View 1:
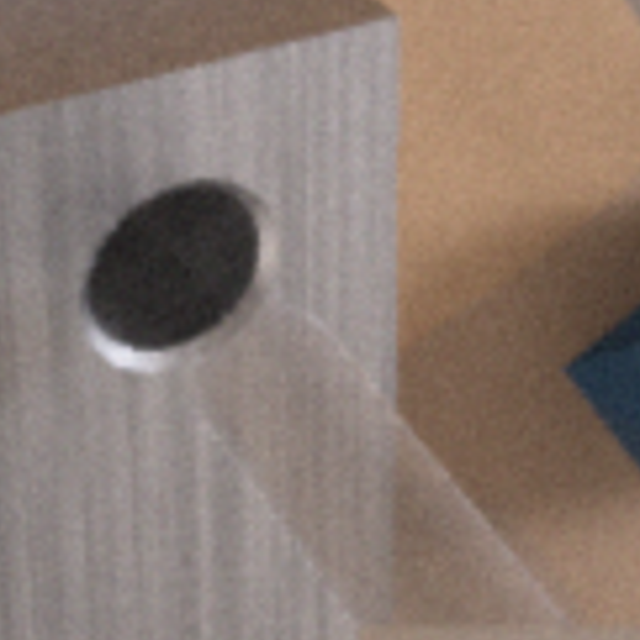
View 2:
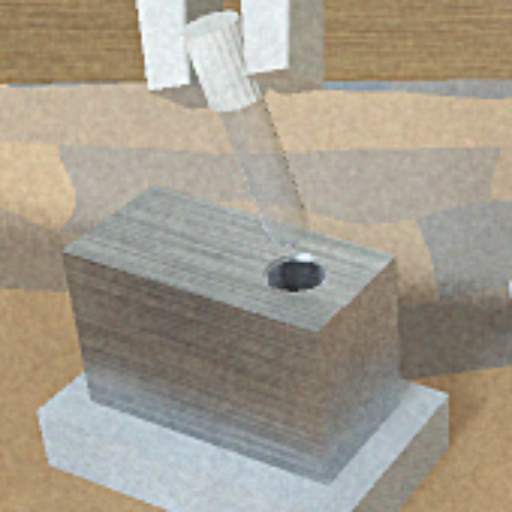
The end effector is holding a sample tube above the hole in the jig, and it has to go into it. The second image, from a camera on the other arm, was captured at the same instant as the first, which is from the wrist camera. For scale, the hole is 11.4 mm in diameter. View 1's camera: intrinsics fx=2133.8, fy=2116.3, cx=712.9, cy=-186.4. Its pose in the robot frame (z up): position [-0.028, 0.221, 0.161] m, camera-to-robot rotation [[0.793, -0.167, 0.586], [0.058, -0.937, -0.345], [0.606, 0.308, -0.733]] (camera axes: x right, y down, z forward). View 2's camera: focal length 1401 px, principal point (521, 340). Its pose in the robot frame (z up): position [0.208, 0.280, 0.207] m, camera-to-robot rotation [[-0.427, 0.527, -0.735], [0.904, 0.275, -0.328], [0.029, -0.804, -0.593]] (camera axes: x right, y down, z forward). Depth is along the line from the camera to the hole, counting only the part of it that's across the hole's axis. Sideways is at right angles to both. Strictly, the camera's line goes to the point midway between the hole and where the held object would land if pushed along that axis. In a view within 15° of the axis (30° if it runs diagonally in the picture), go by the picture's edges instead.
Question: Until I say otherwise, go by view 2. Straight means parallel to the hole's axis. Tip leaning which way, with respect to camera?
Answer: Toward the camera.

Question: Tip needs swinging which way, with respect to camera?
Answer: Away from the camera.

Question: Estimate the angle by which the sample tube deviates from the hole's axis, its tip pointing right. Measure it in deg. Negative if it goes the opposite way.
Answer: 15

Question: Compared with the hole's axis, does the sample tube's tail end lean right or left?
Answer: Left

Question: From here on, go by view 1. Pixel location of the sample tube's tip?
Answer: (231, 330)

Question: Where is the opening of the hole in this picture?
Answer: (182, 275)

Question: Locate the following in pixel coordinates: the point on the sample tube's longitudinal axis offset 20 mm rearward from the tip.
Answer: (420, 571)

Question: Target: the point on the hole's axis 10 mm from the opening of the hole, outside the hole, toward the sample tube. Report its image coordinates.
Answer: (254, 355)

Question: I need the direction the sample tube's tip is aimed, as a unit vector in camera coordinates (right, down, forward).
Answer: [-0.64, -0.52, 0.57]

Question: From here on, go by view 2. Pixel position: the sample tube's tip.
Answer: (294, 242)

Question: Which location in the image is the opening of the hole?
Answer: (296, 272)

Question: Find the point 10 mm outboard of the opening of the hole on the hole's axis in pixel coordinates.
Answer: (292, 229)

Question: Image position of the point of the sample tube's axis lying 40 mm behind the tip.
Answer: (221, 53)

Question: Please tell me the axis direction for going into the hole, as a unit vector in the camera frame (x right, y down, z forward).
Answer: [-0.03, 0.80, 0.59]

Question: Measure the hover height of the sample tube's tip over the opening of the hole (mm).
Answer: 7.0 mm

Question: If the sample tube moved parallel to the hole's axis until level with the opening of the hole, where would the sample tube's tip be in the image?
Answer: (296, 272)

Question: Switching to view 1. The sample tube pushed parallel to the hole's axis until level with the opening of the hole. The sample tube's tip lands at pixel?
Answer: (181, 275)
